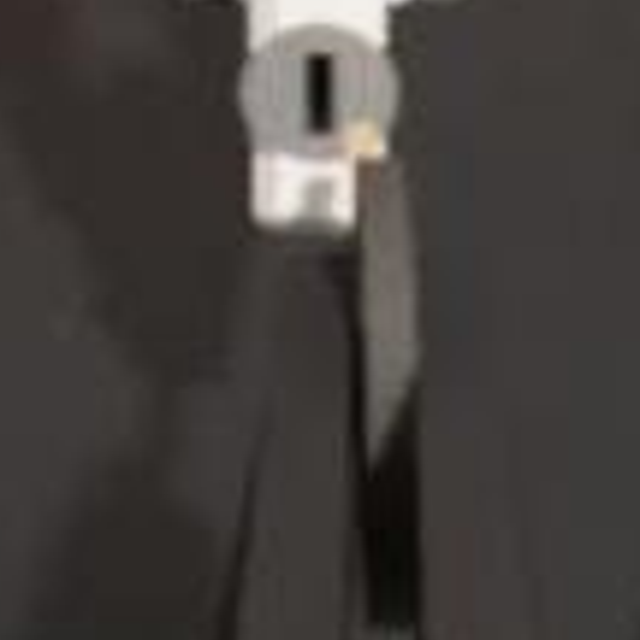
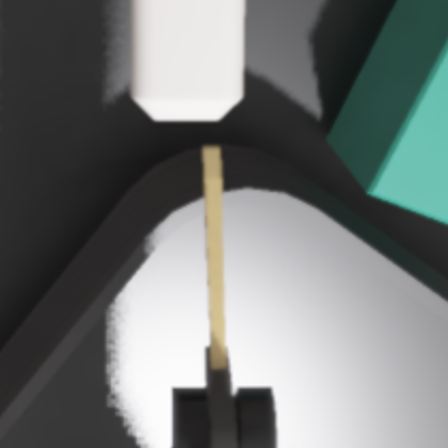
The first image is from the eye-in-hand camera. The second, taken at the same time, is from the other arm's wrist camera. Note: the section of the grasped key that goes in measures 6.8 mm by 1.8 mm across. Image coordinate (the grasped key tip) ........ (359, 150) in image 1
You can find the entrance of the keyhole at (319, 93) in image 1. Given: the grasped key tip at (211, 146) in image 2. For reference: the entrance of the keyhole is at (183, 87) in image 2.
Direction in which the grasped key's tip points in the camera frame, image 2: [-0.04, -0.97, -0.25]
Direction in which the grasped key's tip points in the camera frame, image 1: [-0.04, -0.30, 0.95]
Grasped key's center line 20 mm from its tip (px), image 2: (216, 313)
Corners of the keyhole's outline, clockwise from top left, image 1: (305, 52), (333, 52), (333, 134), (305, 134)
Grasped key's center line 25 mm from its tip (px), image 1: (372, 287)
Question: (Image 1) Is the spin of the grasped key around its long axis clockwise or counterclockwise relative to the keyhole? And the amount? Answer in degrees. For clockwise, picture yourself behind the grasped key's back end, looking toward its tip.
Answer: 0°
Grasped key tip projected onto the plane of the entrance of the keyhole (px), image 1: (359, 115)
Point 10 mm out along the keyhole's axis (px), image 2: (182, 174)
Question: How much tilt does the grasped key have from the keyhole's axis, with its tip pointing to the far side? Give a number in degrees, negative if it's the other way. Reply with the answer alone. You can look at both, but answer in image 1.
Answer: 1
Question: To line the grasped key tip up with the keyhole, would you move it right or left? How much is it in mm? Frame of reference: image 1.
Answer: 3.4 mm left
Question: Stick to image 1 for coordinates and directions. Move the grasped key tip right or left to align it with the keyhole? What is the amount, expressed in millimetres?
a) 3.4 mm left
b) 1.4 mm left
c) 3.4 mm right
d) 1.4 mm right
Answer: a
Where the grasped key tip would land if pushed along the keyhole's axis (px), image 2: (211, 84)
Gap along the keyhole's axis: 7.2 mm
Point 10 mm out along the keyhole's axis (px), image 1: (316, 141)
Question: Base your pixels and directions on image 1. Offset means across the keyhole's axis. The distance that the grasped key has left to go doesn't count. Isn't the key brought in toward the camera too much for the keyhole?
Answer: No
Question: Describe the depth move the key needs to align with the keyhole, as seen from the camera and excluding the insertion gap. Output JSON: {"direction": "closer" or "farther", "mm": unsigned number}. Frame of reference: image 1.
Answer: {"direction": "closer", "mm": 1.8}
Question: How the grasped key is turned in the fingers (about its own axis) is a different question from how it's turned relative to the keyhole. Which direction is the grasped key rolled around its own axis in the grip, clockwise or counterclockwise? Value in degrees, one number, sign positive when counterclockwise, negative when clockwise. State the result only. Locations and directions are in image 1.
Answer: 0
